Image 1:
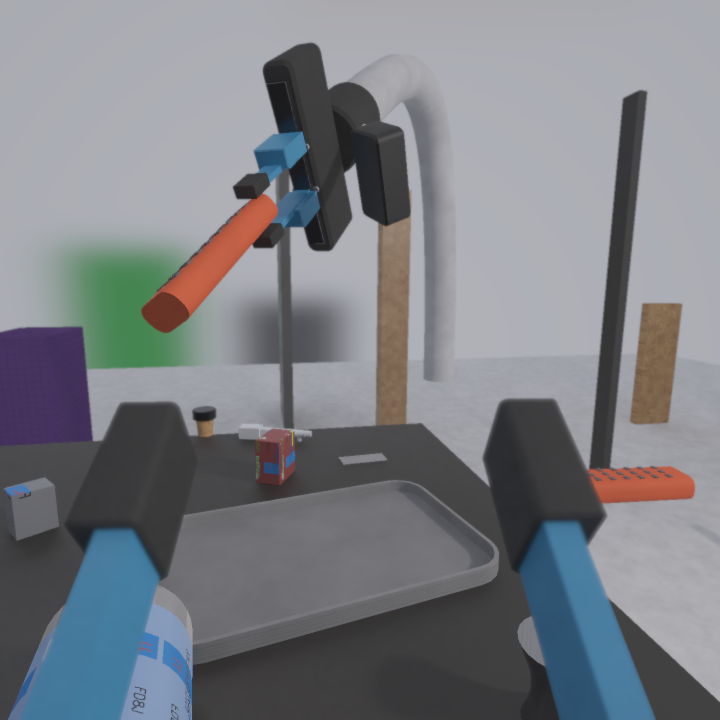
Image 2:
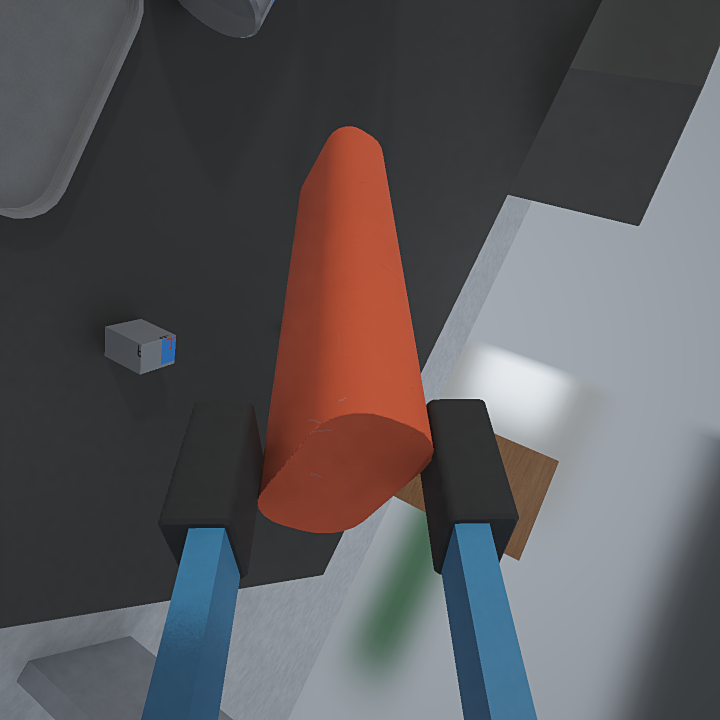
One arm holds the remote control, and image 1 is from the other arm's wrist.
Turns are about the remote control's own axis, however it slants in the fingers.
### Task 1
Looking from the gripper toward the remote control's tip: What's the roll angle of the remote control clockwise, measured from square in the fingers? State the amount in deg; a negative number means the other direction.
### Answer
30
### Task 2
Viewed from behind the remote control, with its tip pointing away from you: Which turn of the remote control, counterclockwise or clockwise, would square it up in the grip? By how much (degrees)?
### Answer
Counterclockwise, 30 degrees
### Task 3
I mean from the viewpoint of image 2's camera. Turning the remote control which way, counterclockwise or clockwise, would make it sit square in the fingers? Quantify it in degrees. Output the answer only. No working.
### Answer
Counterclockwise, 30 degrees
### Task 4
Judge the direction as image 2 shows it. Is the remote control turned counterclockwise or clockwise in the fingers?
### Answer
Clockwise
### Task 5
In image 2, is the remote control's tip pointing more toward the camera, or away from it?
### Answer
Away
